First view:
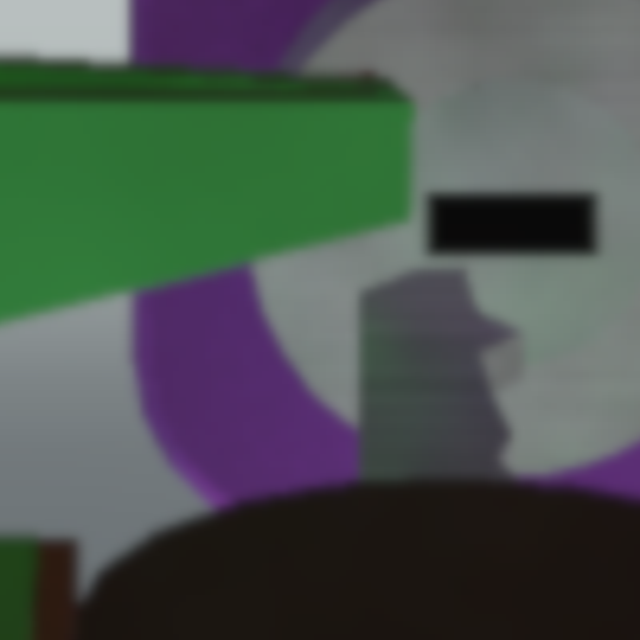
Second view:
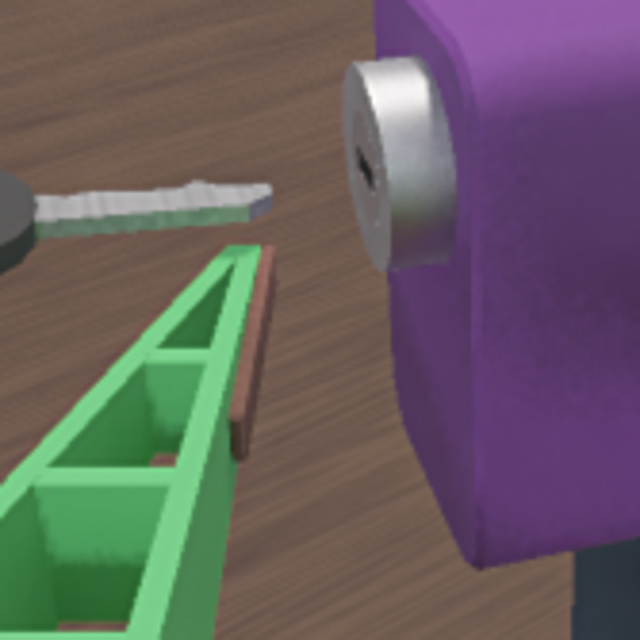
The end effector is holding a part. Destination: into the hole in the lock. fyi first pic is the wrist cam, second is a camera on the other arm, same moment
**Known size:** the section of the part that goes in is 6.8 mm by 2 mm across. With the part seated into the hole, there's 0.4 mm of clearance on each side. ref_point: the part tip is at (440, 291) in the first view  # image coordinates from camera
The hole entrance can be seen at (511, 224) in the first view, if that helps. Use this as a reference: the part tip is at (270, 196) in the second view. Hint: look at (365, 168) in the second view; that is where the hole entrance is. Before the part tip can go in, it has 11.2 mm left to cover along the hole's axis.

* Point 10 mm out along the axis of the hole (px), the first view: (525, 282)
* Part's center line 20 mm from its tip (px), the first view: (450, 475)
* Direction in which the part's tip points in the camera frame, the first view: [0.02, -0.42, 0.91]
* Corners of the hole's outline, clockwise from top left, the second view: (357, 143), (373, 171), (374, 194), (358, 166)
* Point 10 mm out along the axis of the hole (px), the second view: (275, 182)
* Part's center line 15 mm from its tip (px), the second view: (126, 208)
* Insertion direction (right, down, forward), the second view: [0.97, -0.16, 0.21]
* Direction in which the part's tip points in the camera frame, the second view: [0.96, -0.10, 0.26]
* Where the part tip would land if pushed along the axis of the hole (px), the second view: (373, 181)
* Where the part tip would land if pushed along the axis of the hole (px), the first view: (430, 225)
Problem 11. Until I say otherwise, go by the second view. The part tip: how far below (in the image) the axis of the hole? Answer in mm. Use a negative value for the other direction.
1.5
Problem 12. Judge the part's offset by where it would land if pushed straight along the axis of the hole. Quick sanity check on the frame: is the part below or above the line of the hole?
Below
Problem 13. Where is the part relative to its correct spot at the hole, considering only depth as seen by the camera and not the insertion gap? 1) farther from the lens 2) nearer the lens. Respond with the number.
2
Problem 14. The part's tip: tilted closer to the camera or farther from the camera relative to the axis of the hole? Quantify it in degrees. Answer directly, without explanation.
3.1 degrees farther
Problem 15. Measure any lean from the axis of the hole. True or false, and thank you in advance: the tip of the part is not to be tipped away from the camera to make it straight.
True
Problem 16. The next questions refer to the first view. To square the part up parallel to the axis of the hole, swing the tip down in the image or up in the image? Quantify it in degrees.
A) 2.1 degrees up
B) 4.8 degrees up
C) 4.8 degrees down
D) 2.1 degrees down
C
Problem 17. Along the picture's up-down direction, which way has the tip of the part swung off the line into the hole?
Upward
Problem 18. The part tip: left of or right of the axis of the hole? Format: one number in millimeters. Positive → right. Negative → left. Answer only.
-3.5
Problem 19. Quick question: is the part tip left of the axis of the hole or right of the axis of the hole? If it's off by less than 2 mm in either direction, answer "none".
Left
